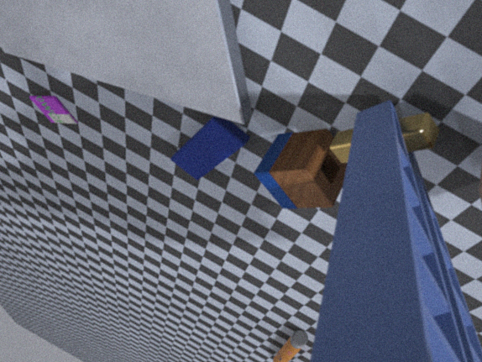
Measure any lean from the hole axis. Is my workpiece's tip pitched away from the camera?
Yes.
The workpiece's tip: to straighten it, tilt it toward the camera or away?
Toward, by 3°.
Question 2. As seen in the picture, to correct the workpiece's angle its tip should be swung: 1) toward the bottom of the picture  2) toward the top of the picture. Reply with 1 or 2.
2
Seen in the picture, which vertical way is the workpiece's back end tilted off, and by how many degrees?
Up, 4°
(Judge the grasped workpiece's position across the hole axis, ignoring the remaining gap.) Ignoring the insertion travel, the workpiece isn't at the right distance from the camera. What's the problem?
It's too close to the camera.
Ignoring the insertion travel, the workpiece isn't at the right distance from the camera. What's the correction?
Move it farther from the camera.
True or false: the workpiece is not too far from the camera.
True
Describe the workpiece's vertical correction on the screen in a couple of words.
Move it down
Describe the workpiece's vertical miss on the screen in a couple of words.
Too far up
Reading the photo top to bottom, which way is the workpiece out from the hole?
Toward the top
